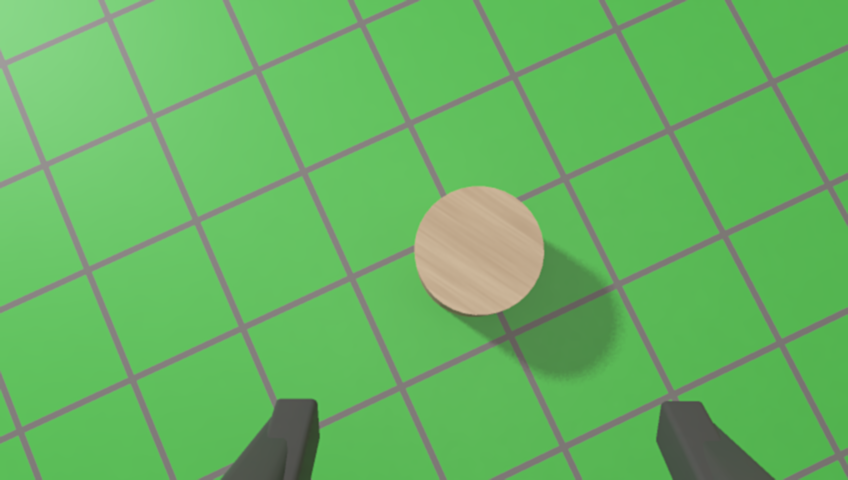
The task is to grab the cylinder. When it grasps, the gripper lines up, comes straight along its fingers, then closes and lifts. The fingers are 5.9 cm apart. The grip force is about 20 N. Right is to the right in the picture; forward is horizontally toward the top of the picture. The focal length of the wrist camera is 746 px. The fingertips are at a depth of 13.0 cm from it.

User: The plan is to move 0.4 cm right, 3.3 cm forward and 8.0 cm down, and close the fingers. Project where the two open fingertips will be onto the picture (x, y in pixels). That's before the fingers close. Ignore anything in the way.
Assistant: [376, 268] and [582, 269]

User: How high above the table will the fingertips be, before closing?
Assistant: 1.4 cm

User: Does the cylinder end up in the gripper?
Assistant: Yes.

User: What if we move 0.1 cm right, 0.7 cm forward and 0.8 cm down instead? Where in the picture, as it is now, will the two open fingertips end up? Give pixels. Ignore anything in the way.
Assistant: [331, 377] and [648, 379]

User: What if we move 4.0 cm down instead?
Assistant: [345, 399] and [604, 400]
